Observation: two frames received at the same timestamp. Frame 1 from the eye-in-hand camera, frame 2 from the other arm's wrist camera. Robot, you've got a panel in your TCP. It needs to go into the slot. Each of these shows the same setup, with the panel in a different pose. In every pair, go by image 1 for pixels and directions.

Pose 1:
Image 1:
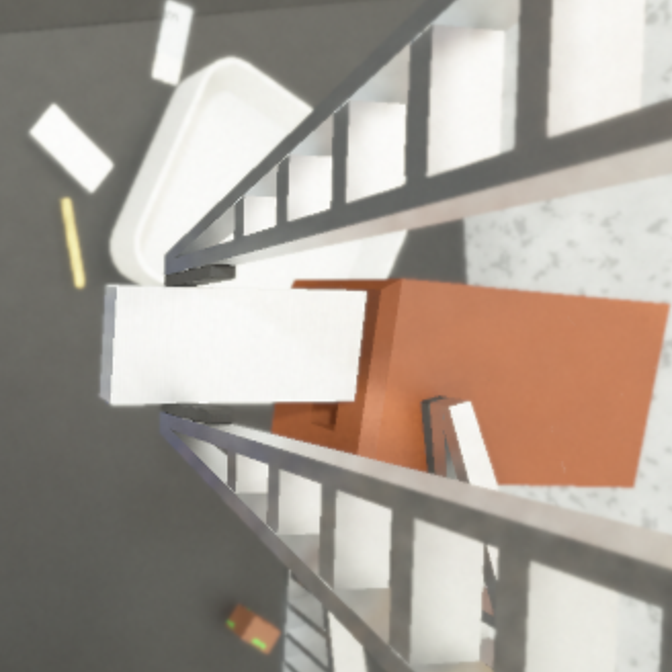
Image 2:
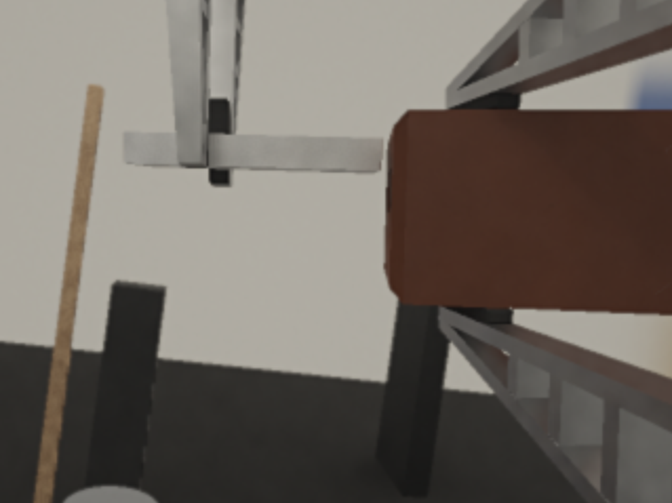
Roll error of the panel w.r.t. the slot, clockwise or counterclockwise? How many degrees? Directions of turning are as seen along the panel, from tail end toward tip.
Clockwise, 1°
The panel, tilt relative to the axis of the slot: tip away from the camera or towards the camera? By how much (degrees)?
0°
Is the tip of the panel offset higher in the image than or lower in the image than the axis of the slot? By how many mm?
Higher, 6.1 mm
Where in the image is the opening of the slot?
(329, 374)

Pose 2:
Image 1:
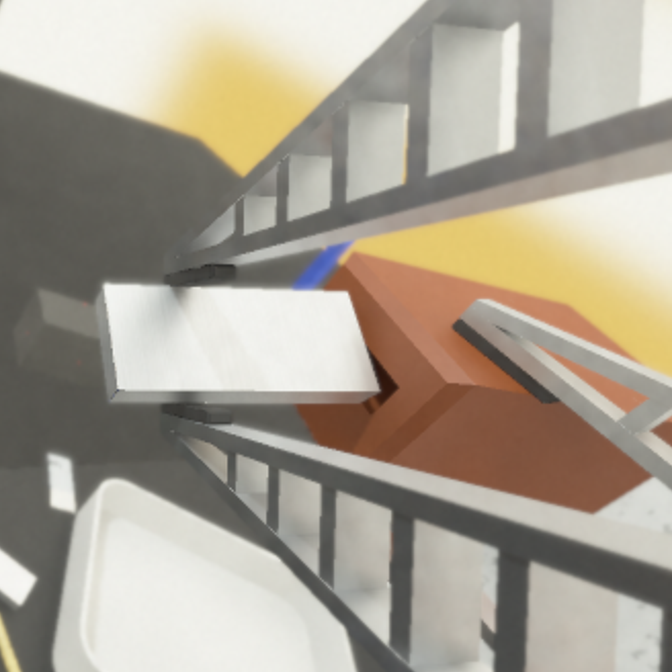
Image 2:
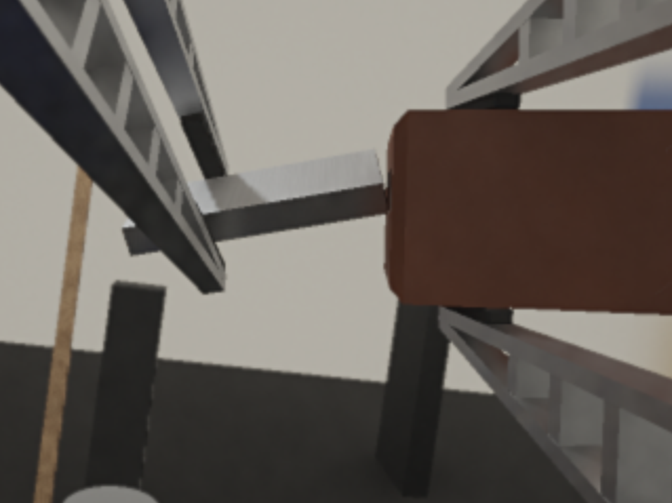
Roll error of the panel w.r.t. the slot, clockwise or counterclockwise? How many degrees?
Clockwise, 22°
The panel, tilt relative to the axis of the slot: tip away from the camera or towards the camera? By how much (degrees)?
Towards, 6°
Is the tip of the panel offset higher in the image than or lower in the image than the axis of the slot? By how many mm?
Higher, 2.3 mm
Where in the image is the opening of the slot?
(353, 359)

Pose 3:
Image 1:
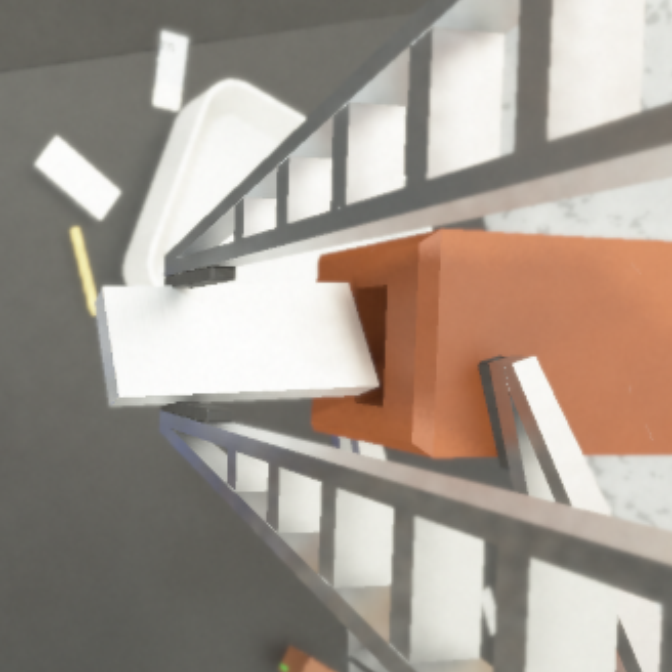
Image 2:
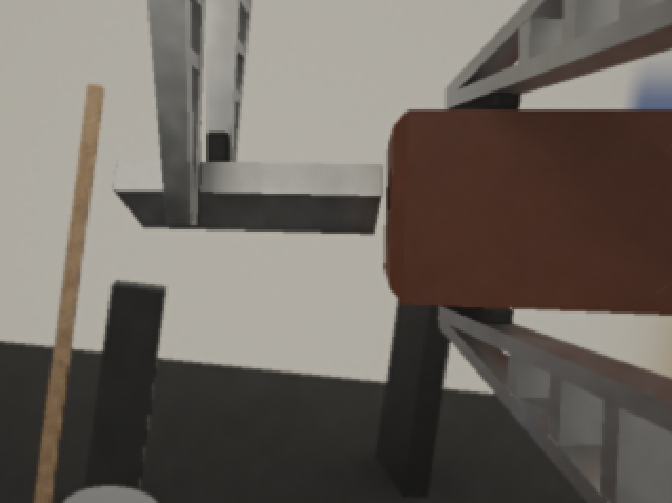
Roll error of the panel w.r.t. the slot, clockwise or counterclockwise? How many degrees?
Counterclockwise, 22°
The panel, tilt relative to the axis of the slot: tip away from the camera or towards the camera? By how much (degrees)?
0°
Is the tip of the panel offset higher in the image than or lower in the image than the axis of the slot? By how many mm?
Higher, 1.3 mm
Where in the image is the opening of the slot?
(370, 345)
